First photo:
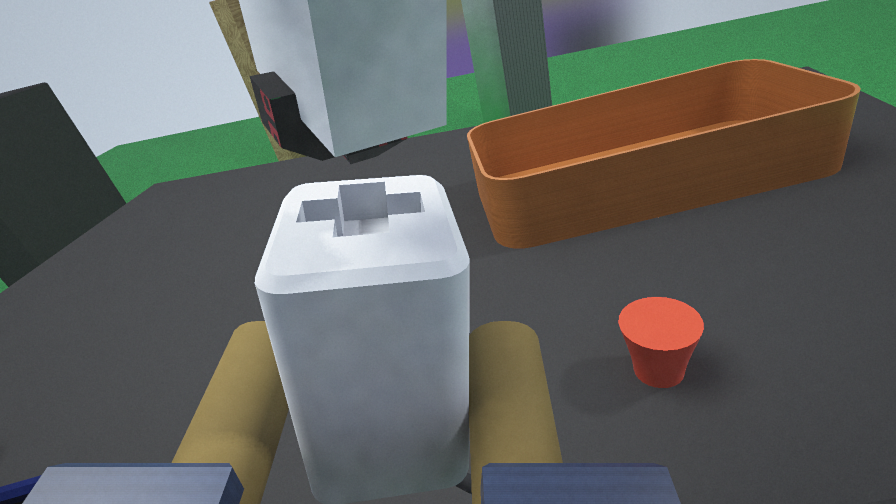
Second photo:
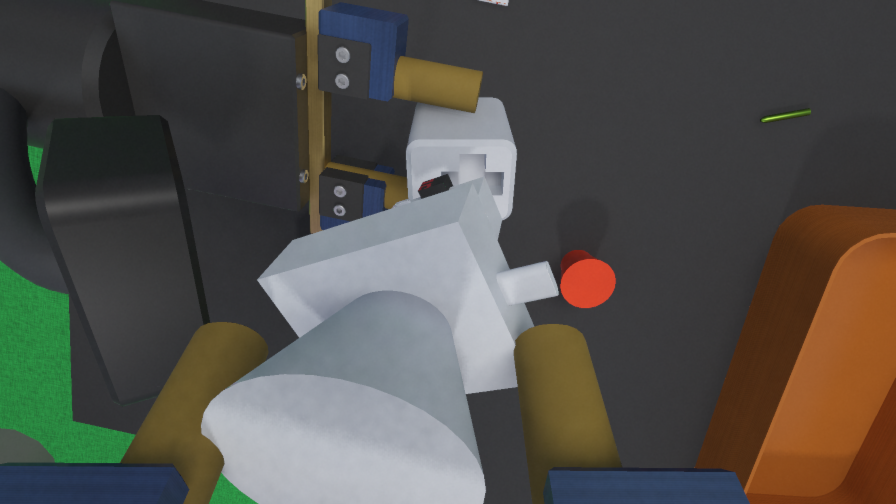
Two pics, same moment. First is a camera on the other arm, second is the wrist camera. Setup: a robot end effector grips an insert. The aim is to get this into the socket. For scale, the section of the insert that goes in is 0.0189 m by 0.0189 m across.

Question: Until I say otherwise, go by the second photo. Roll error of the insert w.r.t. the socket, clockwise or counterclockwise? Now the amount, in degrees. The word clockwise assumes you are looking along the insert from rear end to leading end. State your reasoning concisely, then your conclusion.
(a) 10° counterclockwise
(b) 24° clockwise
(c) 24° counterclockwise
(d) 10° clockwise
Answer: Across its leading end, its midline runs from [437, 205] to [466, 196]
Matched to the socket, that would run from [436, 199] to [467, 202]
So it's rolled about 24° counterclockwise
=> c
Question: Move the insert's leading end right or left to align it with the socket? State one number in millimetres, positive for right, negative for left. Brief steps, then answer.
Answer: Leading end at [451, 200], socket at [472, 183]
Gap along the axis ≈ 11.7 mm
Pushed straight in, it lands at [452, 182]
Its miss has a component of 20.1 px left
Scale that way ≈ 3.27 px/mm
Offset = 20.1 / 3.27 = 6.1 mm
=> 6.1
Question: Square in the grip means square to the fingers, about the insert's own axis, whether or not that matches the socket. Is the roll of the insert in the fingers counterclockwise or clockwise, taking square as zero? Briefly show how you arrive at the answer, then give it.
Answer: Across its leading end, its midline runs from [437, 205] to [466, 196]
Square in the fingers, that would run from [436, 199] to [467, 202]
So it's rolled about 24° counterclockwise
=> Counterclockwise
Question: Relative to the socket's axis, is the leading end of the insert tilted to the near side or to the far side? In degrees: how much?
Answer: 1° to the far side
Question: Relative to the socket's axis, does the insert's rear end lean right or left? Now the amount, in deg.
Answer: 11° left
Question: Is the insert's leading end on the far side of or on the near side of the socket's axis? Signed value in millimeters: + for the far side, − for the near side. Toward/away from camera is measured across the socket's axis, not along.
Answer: -0.5
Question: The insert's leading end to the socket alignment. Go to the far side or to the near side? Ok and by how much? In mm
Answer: 0.5 mm to the far side
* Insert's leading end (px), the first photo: [349, 145]
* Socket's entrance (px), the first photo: [361, 206]
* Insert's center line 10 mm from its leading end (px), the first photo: [338, 70]
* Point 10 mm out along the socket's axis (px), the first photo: [354, 143]
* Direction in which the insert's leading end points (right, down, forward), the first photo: [0.00, 0.75, 0.66]
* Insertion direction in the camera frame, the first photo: [0.02, 0.86, 0.51]
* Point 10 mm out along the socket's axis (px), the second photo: [473, 198]
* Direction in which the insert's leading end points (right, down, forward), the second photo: [0.20, -0.54, 0.82]
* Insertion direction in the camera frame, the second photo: [0.01, -0.56, 0.83]
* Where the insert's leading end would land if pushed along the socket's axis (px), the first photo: [359, 224]
